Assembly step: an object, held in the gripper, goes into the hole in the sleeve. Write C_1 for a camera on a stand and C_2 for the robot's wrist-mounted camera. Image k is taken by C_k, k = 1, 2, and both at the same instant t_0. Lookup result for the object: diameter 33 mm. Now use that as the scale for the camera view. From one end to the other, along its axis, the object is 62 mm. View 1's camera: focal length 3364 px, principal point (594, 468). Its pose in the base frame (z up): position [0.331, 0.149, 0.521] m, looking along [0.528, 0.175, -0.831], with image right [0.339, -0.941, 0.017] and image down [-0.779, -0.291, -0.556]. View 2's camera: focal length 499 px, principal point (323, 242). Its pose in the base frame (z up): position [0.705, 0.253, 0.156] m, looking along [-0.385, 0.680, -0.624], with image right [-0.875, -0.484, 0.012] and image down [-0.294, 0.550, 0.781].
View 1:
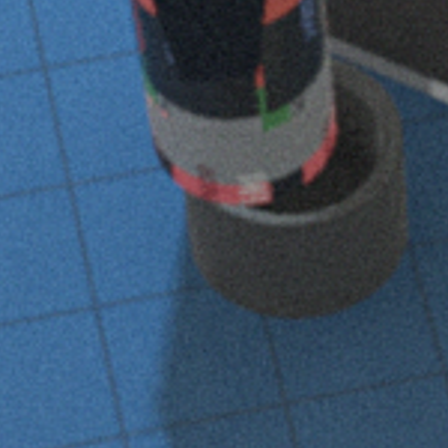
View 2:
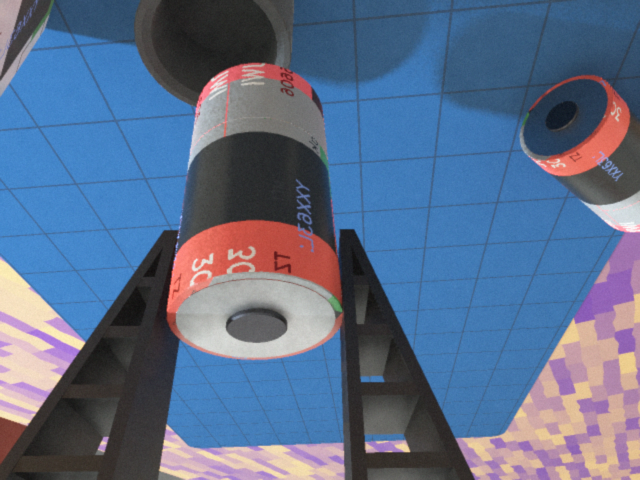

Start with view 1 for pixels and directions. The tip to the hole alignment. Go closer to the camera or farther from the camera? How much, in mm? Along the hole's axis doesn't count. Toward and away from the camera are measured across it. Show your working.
View 1: tip at (244, 131), hole at (290, 136)
View 2: tip at (261, 118), hole at (214, 49)
Let g be the gap along the axis, d the offset away from view 1's camera, and s the offset to the right in view 1
s ≈ -8.3 mm
In view 1 it looks 1.7 mm out along the axis: 0.64 g + 0.77 d + 0.01 s = 1.7
In view 2 it looks 15.4 mm across the axis (right is positive): -0.94 d - 0.33 s = 15.4
Solving: g = 19.0 mm, d = -13.5 mm
So: 13.5 mm farther

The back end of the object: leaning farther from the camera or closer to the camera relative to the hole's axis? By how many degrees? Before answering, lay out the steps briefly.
If it were straight, the object would be seen about 40° from end-on
It's seen about 37° from end-on
Its back end leans 40 - 37 = 3° closer to the camera, so its tip points farther from the camera
So: 3° closer

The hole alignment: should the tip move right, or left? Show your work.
Tip at (244, 131), hole at (290, 136)
Gap along the axis ≈ 19.0 mm
Pushed straight in, it lands at (251, 196)
Its miss has a component of 44.8 px left
Scale that way ≈ 5.38 px/mm
Offset = 44.8 / 5.38 = 8.3 mm
So: Right

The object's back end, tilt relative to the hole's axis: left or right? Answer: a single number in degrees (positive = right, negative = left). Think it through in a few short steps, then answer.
Tip at (244, 131)
10 mm back along its center line: (240, 97)
If it were straight, that would be at (240, 95)
The difference has a component of 0.6 px left
At about 5.63 px/mm, that's 0.6 / 5.63 = 0.1 mm
Its back end leans asin(0.1 / 10) = 1° that way, so its tip points right
So: -1

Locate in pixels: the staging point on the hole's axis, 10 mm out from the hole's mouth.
(287, 102)

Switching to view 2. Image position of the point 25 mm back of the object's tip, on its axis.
(259, 186)

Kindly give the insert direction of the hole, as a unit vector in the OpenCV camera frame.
[-0.01, -0.78, 0.62]

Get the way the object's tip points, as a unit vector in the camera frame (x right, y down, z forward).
[-0.06, -0.79, 0.61]

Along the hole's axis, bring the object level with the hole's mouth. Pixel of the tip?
(265, 77)
